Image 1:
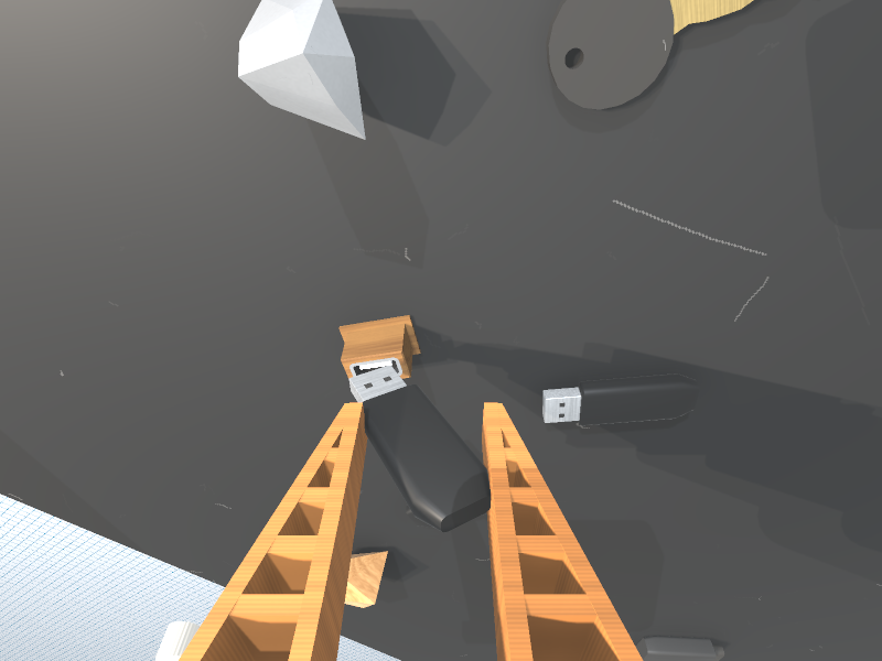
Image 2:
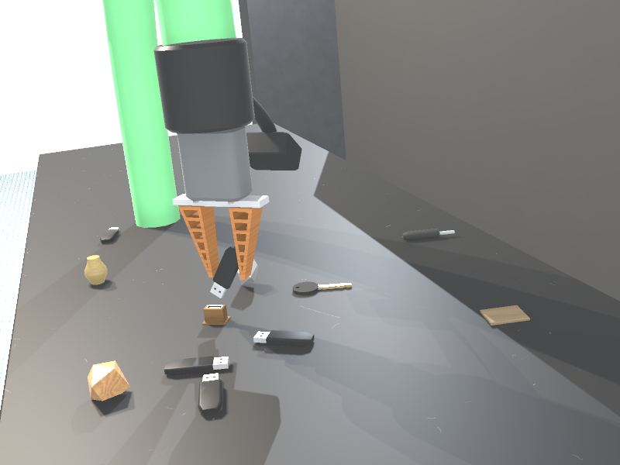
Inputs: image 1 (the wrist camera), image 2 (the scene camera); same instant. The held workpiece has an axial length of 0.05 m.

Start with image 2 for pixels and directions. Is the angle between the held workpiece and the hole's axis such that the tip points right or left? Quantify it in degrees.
27° left

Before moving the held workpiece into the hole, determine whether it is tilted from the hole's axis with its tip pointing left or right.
left

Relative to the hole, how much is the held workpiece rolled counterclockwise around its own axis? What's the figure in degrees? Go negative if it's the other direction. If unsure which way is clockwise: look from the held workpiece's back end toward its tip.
-11

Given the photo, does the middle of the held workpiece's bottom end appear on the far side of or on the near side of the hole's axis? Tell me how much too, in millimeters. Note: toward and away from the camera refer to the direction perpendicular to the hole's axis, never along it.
4.9 mm to the far side

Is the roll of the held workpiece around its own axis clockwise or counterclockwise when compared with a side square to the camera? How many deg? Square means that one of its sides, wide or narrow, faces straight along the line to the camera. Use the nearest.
Hard to tell from this view: probably between 35° clockwise and 1° counterclockwise. I'd look again from closer, or from another side.

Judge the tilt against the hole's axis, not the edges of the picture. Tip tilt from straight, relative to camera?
11° away from the camera.

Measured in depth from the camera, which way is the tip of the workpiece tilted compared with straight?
Away from the camera
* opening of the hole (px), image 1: [376, 369]
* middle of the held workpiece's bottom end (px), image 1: [370, 377]
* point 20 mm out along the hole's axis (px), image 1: [368, 422]
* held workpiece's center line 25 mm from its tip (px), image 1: [411, 434]
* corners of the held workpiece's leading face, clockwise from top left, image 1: [348, 377], [390, 364], [391, 377], [350, 391]
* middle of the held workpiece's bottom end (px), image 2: [216, 294]
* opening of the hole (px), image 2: [214, 306]
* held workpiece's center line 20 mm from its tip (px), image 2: [224, 276]
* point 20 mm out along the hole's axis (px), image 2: [211, 286]
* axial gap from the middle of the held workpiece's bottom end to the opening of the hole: 9.4 mm
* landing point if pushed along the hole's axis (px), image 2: [217, 304]
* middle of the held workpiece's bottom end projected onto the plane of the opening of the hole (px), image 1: [374, 354]
